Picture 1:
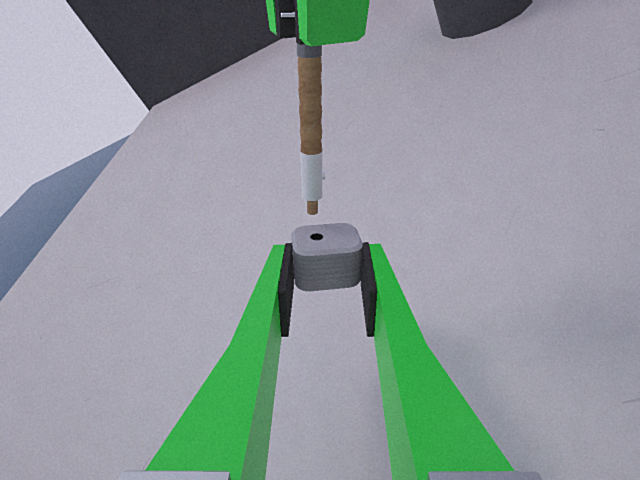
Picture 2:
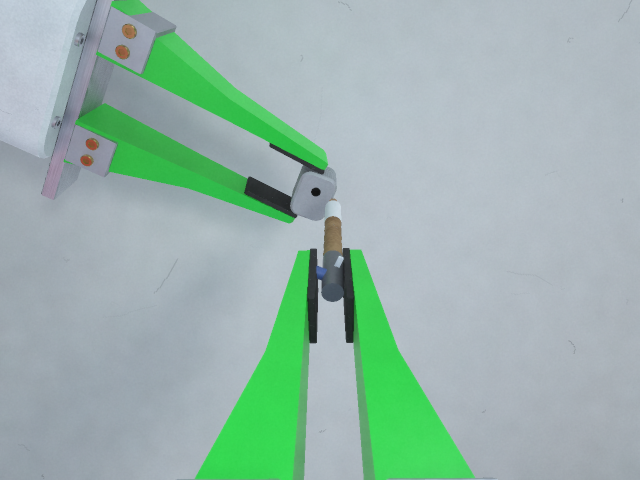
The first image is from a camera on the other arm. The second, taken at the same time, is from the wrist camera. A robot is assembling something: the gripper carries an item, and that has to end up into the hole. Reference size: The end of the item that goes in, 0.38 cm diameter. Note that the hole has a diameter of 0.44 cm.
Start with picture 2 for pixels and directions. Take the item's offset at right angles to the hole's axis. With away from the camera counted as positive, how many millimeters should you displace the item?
-2.9 mm
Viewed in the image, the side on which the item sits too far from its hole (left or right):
Right
